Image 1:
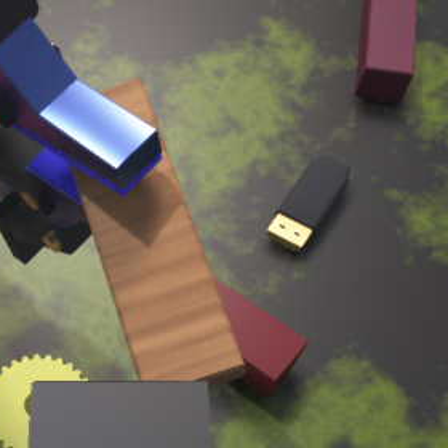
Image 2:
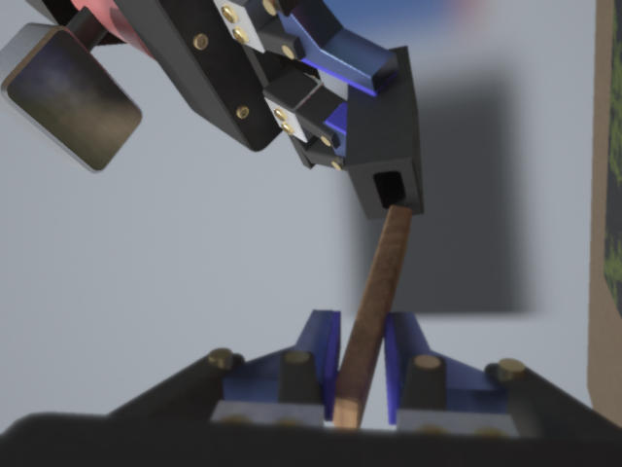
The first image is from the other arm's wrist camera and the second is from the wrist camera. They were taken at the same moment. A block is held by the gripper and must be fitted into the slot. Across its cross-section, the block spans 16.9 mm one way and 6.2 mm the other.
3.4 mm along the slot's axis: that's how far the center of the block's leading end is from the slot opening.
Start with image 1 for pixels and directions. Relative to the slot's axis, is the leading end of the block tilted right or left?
right
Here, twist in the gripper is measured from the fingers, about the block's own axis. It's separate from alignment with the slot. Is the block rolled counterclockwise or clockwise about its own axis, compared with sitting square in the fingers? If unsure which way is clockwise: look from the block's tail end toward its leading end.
clockwise
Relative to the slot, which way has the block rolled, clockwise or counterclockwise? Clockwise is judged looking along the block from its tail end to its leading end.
clockwise
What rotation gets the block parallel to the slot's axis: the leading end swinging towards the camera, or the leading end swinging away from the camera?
towards
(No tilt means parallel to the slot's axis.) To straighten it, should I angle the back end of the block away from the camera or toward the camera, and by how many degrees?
Away from the camera, 12 degrees
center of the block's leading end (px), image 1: (196, 388)
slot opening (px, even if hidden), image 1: (114, 406)
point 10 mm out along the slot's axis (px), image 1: (114, 353)
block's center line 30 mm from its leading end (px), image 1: (142, 230)
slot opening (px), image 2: (391, 191)
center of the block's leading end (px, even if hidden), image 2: (399, 226)
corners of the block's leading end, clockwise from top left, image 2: (392, 205), (410, 208), (405, 246), (388, 242)
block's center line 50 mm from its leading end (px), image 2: (354, 383)
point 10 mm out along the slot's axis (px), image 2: (391, 223)
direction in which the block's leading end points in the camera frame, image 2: [0.31, -0.71, 0.63]
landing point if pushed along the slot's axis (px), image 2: (399, 216)
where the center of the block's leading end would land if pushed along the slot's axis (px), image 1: (197, 406)
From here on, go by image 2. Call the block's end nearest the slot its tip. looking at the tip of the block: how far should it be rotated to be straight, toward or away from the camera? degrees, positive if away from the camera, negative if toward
-15°
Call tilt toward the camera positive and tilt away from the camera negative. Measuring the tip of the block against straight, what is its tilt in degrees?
-15°
